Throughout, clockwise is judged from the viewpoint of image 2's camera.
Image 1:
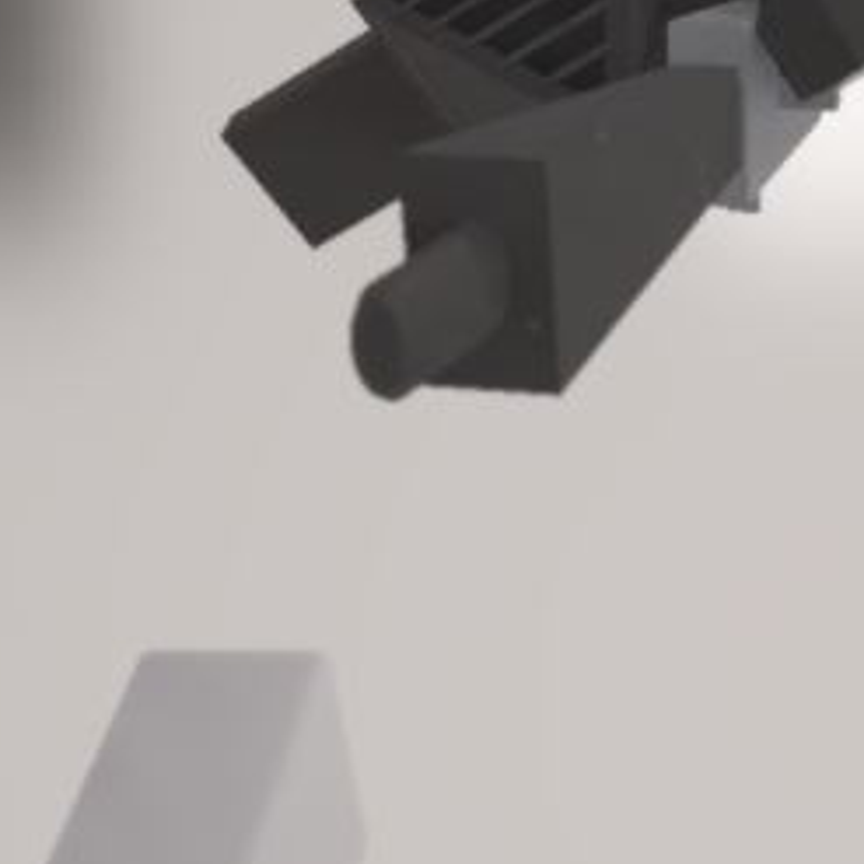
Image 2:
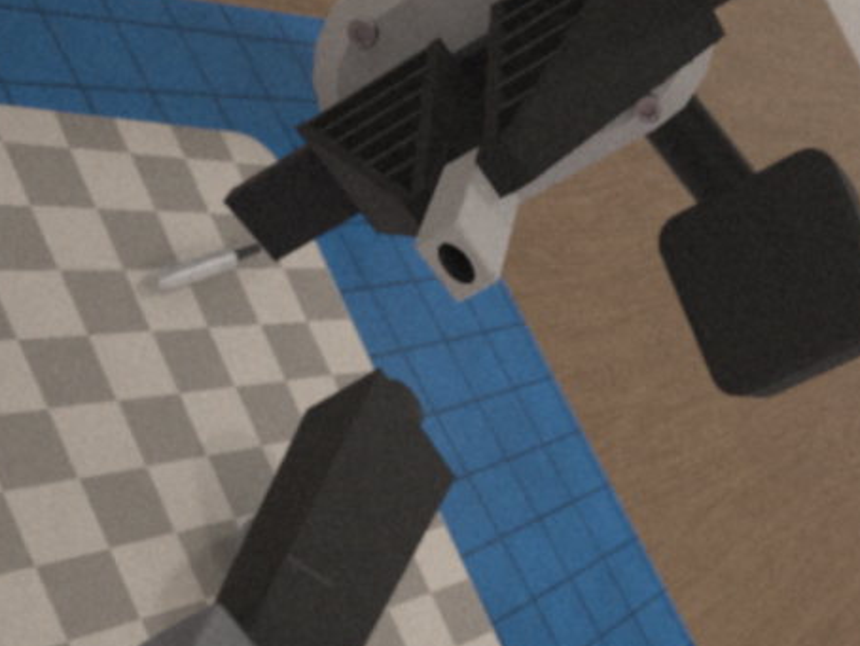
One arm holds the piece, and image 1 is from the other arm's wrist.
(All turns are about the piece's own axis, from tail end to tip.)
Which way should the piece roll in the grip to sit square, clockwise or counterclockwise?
clockwise
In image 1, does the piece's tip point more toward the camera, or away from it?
toward
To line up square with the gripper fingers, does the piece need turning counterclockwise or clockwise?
clockwise
